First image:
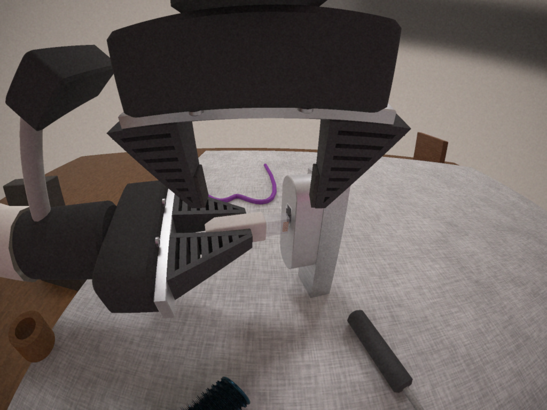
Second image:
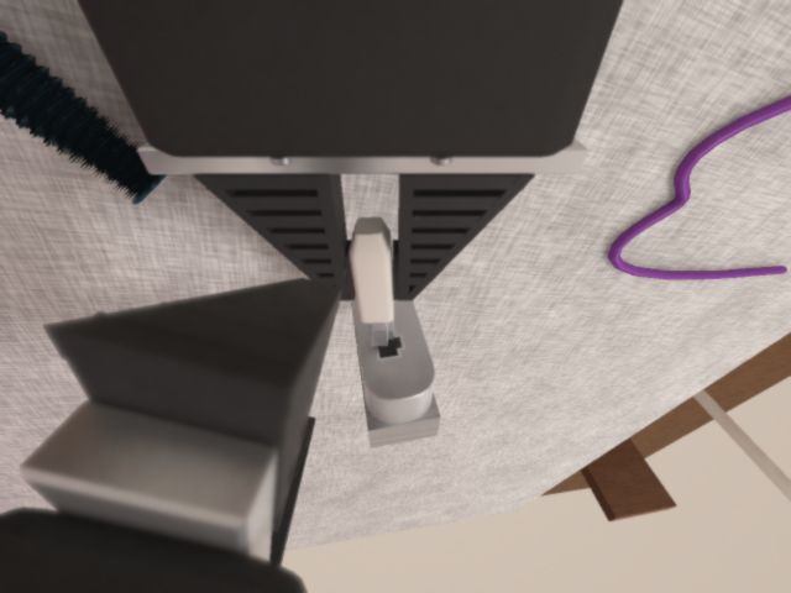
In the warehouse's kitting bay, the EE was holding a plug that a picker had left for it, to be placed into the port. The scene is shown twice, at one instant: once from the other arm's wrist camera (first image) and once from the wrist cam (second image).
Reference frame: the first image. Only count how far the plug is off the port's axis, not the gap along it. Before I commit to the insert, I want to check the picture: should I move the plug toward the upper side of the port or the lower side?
Move it toward the upper side in the picture.

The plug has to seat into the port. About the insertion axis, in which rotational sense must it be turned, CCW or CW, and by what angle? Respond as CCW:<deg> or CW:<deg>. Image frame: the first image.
CCW:11
